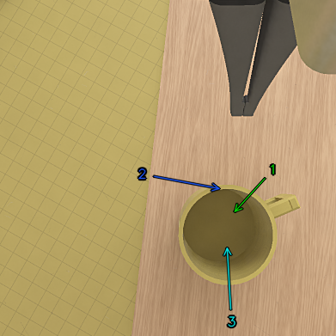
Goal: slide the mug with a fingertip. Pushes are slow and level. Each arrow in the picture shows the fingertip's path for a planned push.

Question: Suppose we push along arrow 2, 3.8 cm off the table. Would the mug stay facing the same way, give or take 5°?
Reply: No
